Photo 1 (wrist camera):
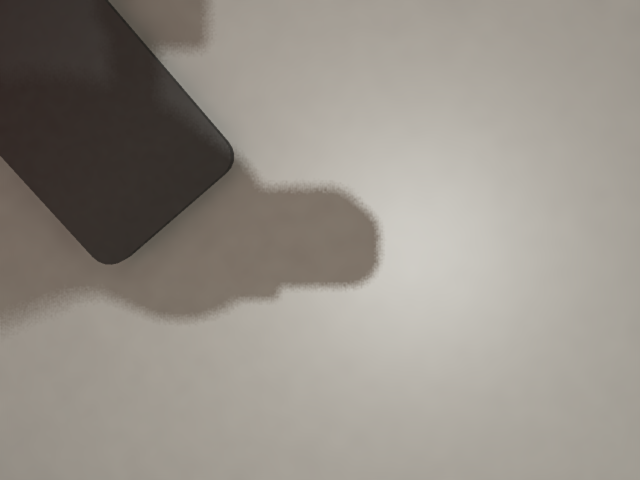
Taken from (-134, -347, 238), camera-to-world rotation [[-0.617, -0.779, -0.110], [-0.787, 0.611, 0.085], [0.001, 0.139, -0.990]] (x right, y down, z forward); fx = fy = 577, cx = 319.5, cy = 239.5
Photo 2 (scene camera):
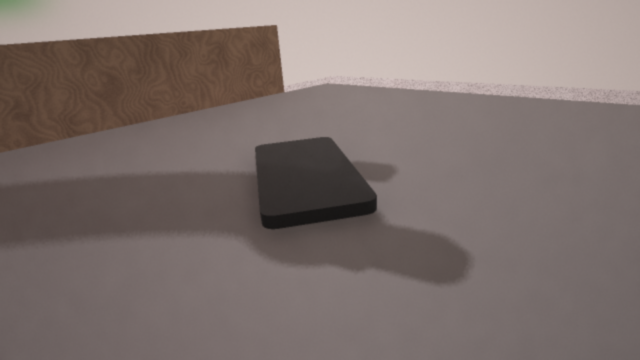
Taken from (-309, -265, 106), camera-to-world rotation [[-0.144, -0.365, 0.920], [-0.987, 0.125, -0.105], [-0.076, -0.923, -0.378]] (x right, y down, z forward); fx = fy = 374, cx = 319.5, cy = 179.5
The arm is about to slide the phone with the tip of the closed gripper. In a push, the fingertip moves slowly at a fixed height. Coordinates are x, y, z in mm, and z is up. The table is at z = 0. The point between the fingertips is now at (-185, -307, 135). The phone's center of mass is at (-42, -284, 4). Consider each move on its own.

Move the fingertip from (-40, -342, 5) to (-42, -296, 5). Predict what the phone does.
It slides along with almost no turn.

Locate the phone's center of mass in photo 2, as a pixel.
(304, 171)

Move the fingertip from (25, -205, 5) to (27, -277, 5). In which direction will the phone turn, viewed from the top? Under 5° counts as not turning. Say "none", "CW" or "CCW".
CW

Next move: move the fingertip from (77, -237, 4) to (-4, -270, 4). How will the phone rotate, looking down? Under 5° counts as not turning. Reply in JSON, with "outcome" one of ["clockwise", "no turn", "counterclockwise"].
{"outcome": "no turn"}

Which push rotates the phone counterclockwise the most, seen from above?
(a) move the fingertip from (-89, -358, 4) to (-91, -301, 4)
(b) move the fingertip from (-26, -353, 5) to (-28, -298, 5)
(b)
